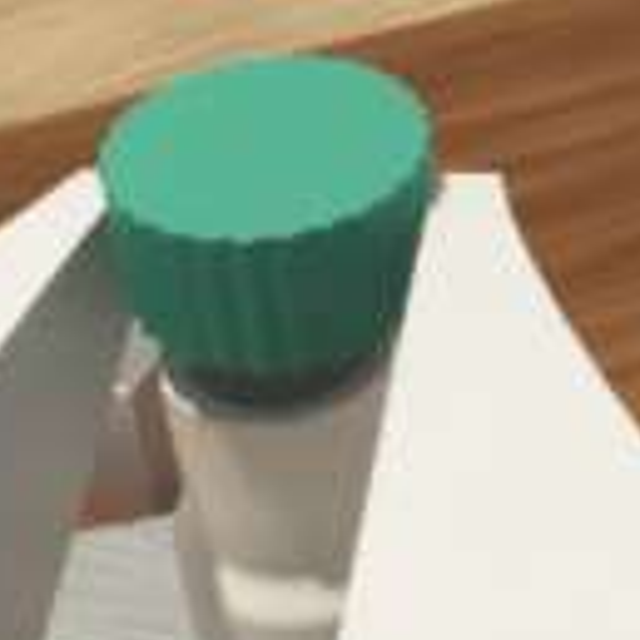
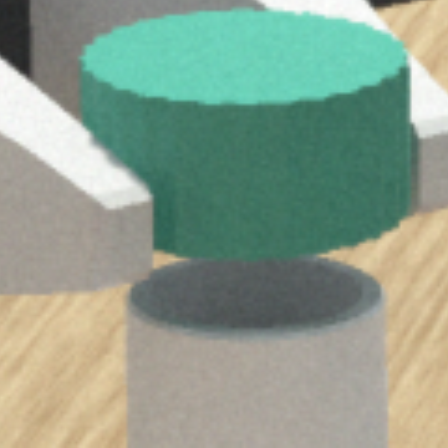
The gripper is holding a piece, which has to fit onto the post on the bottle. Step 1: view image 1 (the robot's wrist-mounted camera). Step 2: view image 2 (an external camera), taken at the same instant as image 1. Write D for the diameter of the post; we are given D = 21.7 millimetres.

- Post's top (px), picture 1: (277, 336)
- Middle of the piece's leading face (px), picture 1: (282, 264)
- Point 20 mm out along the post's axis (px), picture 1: (249, 150)
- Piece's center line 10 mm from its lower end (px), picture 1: (268, 169)
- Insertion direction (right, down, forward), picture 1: [0.07, 0.84, 0.54]
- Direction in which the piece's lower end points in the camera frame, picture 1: [0.08, 0.84, 0.54]
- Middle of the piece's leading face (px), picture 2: (246, 208)
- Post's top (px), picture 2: (255, 292)
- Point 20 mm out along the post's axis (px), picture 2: (251, 58)
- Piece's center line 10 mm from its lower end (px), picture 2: (245, 90)
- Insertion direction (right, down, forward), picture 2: [0.02, 0.98, 0.18]
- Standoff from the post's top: 7.7 mm
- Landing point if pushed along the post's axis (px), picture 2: (248, 297)
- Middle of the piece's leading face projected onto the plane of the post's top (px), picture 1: (292, 331)
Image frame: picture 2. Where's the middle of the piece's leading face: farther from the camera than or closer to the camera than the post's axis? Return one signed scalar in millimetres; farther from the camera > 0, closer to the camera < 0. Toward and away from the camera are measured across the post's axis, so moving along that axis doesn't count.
-1.3
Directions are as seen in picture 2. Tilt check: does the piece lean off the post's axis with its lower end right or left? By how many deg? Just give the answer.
0°
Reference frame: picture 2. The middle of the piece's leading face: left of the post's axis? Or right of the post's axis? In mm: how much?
Left, 0.6 mm
